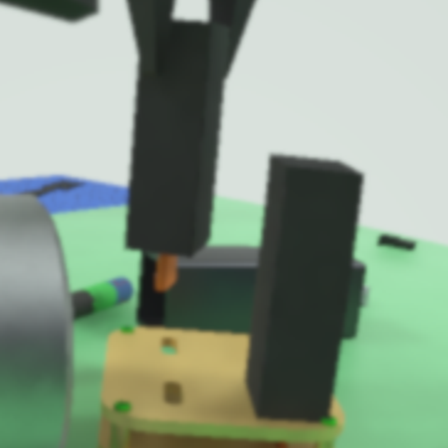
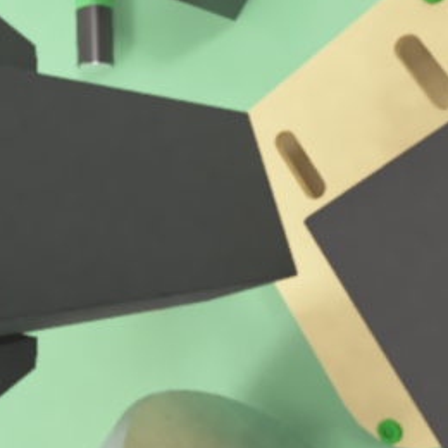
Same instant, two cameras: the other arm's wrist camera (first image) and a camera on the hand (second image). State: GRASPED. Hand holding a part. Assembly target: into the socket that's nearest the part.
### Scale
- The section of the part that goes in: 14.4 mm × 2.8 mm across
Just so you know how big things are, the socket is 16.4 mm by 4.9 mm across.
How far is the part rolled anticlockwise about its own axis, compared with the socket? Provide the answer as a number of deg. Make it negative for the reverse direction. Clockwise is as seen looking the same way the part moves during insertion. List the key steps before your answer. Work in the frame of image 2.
Across its tip, its midline runs from (249, 173) to (270, 244)
Matched to the socket, that would run from (241, 178) to (278, 240)
So it's rolled about 15° clockwise
=> -15
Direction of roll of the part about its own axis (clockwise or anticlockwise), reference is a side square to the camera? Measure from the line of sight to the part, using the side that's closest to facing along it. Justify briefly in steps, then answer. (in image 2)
Across its tip, its midline runs from (249, 173) to (270, 244)
Square to the camera, that would run from (259, 171) to (259, 245)
So it's rolled about 18° anticlockwise
=> anticlockwise
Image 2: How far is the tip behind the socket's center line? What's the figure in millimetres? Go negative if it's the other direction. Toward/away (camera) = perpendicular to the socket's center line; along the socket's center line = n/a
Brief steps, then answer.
Image 2: tip at (259, 208), socket at (299, 164)
Image 1: tip at (165, 284), socket at (169, 345)
Let g be the gap along the axis, d the offset away from image 2's camera, and s the offset downward in image 2
s ≈ 8.8 mm
In image 2 it looks 5.8 mm out along the axis: 0.44 g + 0.89 d - 0.06 s = 5.8
In image 1 it looks 16.7 mm out along the axis: 0.95 g + 0.17 d - 0.25 s = 16.7
Solving: g = 20.4 mm, d = -3.0 mm
=> -3.0
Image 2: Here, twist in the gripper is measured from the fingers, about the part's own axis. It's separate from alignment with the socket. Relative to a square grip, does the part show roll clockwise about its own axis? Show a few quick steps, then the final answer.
Across its tip, its midline runs from (249, 173) to (270, 244)
Square in the fingers, that would run from (259, 171) to (259, 245)
So it's rolled about 19° anticlockwise
=> no
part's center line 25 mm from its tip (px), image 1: (173, 195)
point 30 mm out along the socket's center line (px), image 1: (178, 245)
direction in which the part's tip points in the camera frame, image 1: [-0.07, 0.93, 0.36]
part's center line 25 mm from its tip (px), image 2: (177, 209)
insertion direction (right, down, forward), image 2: [0.70, 0.00, 0.71]
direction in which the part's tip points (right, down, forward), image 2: [0.70, 0.00, 0.71]
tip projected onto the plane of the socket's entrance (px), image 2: (311, 208)
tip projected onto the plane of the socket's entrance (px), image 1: (159, 354)
